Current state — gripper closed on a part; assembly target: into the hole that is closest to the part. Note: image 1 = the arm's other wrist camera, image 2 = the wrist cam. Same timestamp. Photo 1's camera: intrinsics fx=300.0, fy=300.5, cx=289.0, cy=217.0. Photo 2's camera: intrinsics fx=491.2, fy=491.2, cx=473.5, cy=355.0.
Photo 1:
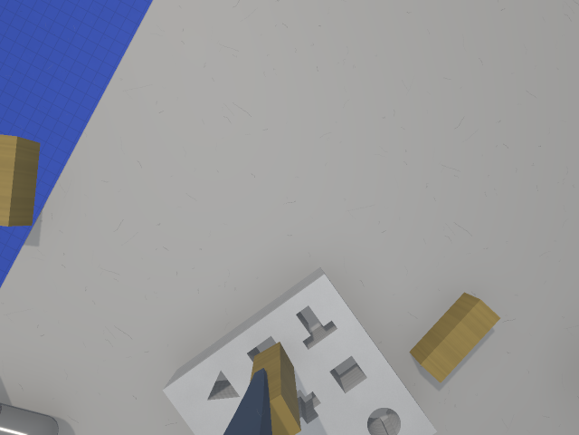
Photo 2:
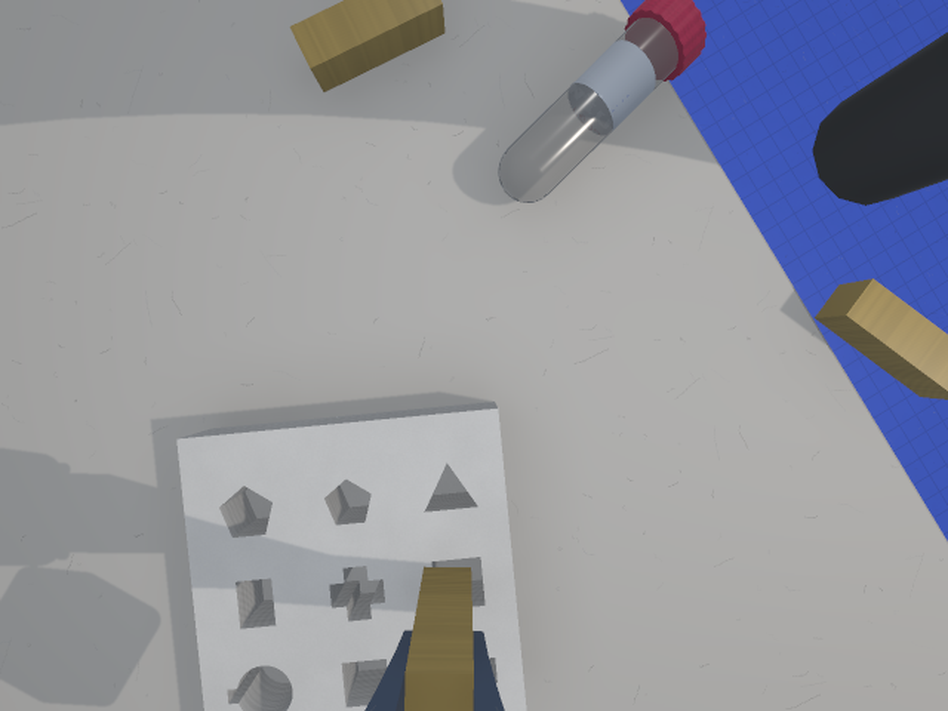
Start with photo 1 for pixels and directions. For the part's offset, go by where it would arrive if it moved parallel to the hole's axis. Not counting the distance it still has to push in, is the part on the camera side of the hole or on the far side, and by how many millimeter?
On the far side, 2 mm.
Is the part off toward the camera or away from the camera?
away from the camera
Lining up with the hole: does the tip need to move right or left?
Left
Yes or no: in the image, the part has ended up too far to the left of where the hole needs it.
No
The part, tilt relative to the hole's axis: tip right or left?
Left
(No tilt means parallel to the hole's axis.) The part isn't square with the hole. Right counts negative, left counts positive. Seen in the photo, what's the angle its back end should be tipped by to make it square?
1.6°
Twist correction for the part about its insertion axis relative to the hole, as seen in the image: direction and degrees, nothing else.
counterclockwise 6.5°
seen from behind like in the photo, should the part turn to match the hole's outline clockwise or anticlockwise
anticlockwise
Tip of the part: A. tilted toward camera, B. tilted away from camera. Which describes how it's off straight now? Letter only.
B
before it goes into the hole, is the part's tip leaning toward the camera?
no
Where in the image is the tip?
(274, 361)
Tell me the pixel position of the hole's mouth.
(267, 356)
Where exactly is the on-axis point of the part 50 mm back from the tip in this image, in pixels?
(273, 408)
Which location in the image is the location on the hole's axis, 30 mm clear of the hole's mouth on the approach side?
(264, 382)
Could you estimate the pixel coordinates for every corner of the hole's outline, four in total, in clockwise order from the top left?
(246, 353), (271, 335), (288, 360), (264, 377)
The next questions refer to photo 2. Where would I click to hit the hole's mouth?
(458, 583)
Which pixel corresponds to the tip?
(447, 590)
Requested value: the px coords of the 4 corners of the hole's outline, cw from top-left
(431, 561), (480, 556), (485, 605), (436, 610)
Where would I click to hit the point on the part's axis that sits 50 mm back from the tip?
(440, 679)
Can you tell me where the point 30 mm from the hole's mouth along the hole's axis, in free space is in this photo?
(456, 625)
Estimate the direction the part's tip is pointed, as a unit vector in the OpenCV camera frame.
[-0.02, -0.05, 1.00]
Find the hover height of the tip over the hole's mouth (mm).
1 mm
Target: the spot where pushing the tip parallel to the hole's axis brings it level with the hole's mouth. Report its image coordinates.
(447, 589)
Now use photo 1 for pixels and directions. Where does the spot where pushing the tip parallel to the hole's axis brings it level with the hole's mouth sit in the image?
(274, 361)
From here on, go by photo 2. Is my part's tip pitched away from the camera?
No.
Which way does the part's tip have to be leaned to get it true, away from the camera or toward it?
Away
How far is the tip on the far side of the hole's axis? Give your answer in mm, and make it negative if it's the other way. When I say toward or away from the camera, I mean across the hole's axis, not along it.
+3
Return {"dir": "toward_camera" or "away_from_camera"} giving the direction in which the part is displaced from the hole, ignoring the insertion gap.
{"dir": "away_from_camera"}
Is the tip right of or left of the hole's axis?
Left
